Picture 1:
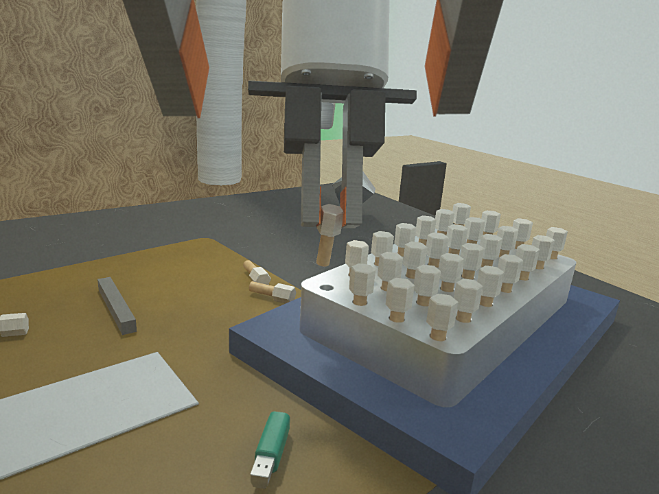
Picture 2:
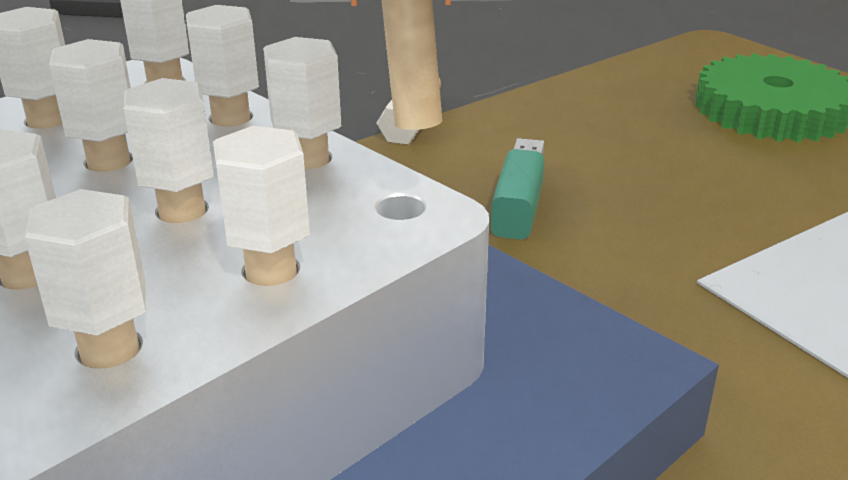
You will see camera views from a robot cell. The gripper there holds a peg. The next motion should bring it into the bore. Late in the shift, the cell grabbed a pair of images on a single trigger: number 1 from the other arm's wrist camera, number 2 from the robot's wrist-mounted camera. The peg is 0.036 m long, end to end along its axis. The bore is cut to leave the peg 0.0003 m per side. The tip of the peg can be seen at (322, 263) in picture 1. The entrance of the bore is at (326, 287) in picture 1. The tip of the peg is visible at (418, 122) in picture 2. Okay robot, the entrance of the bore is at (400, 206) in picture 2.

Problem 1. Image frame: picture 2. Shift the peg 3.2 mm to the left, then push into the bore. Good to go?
No. Swing the peg's tail end 4.7 degrees to the right and 8.4 degrees nearer to the camera, pivoting on its tip. Then make that move, and guide it straight in.
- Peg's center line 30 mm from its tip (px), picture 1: (330, 218)
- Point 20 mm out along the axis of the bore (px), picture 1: (328, 257)
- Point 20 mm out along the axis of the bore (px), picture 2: (398, 100)
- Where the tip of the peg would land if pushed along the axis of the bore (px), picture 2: (419, 206)
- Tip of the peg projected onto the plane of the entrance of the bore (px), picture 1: (321, 287)
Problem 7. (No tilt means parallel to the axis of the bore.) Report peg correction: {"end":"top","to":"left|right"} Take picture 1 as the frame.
{"end":"top","to":"left"}
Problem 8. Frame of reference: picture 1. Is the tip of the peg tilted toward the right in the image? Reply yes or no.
no
